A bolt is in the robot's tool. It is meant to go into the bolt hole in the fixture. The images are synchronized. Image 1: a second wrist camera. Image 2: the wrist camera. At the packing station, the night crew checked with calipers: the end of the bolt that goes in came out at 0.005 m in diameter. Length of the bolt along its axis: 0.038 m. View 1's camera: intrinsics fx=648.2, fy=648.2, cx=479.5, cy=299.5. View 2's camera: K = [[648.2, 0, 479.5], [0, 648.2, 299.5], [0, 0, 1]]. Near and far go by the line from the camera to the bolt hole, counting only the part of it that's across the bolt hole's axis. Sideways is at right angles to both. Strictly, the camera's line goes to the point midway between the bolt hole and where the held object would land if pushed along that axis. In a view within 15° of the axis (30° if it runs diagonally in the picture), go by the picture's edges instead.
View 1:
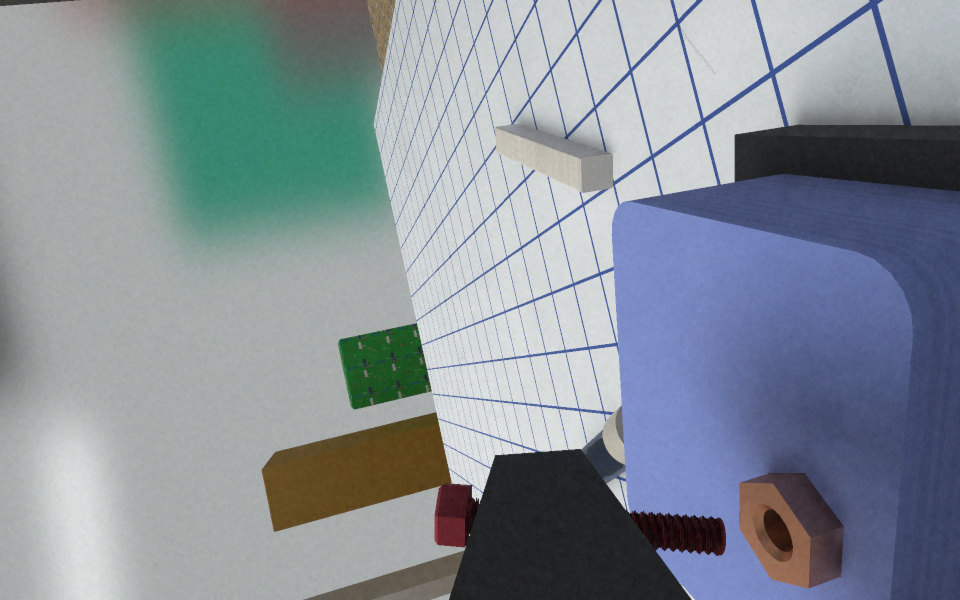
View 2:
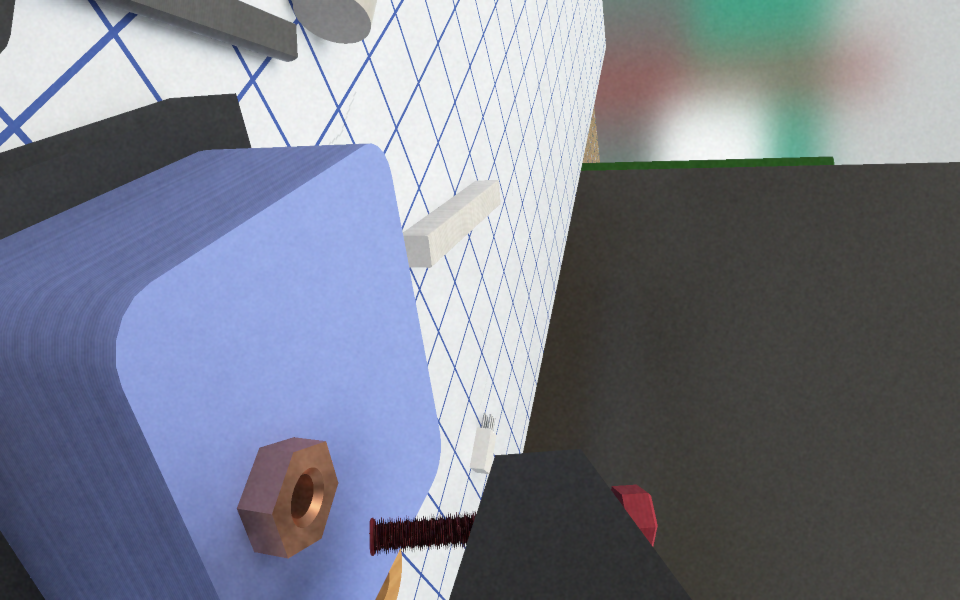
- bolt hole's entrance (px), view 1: (771, 532)
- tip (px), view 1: (721, 536)
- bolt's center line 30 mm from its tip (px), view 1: (496, 517)
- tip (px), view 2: (370, 536)
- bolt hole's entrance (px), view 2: (308, 497)
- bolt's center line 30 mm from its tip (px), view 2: (590, 520)
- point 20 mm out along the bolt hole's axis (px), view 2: (444, 518)
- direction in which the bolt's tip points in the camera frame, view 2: [-0.99, 0.04, -0.11]
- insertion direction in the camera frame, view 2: [-0.95, -0.04, 0.31]
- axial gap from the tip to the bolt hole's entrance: 9.5 mm
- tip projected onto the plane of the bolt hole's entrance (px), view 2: (308, 526)
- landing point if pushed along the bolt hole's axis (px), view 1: (781, 516)
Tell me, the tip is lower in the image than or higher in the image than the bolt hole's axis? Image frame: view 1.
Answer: higher
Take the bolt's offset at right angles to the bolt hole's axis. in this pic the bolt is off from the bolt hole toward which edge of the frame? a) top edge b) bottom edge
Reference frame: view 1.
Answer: a
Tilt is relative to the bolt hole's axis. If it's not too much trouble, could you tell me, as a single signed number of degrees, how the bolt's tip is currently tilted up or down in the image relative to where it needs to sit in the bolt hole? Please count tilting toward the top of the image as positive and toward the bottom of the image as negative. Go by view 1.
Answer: -22°
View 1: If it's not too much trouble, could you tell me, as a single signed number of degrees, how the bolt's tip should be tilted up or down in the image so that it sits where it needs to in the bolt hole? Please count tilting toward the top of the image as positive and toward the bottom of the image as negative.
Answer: +22°
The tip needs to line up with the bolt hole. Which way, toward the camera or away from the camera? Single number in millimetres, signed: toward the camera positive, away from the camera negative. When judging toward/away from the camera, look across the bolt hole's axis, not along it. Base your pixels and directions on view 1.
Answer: -3.8
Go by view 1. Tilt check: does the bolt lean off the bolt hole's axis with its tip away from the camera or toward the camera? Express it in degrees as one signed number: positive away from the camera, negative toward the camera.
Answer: -12
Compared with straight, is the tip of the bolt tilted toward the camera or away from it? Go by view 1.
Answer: The tip is tilted 12° toward the camera.
